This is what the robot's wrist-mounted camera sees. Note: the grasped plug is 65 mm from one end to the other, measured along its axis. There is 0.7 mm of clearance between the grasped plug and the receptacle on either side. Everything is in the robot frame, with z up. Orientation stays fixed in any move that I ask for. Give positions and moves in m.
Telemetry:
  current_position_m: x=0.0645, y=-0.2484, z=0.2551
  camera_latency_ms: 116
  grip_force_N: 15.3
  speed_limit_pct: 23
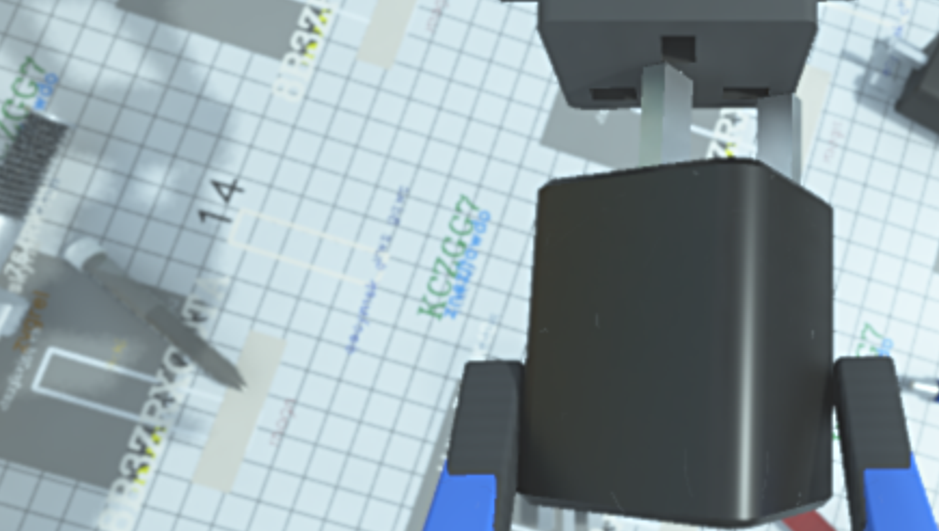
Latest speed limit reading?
23%

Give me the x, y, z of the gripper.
x=0.0645, y=-0.2484, z=0.2551
